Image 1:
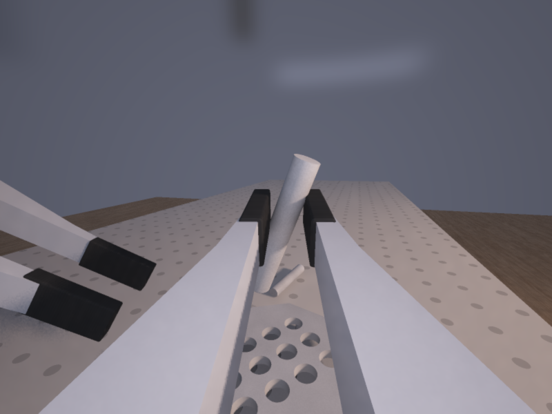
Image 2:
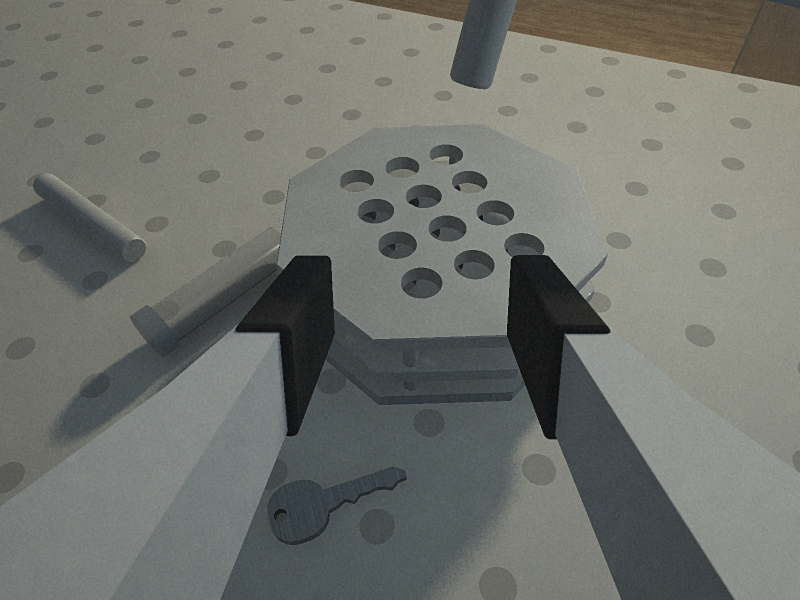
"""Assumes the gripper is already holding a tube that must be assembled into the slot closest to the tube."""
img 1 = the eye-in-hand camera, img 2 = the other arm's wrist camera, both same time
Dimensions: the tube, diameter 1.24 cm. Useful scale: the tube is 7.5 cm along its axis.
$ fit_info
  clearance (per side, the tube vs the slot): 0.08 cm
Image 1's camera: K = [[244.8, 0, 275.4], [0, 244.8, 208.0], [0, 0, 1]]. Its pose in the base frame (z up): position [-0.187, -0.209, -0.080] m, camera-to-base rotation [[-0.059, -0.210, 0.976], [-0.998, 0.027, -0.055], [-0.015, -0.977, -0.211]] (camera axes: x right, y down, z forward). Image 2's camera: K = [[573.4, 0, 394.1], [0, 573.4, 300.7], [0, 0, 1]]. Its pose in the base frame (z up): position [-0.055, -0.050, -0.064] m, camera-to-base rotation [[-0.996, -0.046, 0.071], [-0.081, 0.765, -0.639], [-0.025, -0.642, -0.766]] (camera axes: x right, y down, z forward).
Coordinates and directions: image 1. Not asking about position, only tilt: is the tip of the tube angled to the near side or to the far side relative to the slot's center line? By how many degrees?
far side, 13°
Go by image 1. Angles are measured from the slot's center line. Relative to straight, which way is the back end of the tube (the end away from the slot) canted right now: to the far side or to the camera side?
Camera side
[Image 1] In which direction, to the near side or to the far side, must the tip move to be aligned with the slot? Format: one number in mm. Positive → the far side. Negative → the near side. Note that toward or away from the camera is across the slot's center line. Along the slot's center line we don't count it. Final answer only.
4
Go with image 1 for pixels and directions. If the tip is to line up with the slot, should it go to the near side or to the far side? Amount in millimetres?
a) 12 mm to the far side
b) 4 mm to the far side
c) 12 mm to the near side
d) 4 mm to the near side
b
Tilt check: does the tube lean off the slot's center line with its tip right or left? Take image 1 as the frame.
left
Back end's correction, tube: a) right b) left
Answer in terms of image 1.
b
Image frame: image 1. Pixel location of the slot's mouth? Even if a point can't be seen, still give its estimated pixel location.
[260, 364]
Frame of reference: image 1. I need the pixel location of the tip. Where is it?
[258, 285]
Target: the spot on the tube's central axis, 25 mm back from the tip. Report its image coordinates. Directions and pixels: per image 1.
[272, 249]
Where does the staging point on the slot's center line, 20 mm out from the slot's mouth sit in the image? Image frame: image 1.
[259, 336]
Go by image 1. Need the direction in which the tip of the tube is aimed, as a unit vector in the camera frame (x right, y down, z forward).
[-0.31, 0.87, 0.39]
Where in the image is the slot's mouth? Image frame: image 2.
[447, 228]
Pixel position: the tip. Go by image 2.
[469, 83]
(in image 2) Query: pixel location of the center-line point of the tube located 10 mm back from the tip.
[479, 46]
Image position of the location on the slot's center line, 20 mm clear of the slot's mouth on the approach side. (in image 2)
[450, 184]
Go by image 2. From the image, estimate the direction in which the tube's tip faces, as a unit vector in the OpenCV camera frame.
[-0.21, 0.82, 0.52]
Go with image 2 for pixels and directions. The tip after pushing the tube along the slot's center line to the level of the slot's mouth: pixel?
[458, 227]
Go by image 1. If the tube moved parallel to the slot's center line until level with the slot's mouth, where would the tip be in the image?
[261, 370]
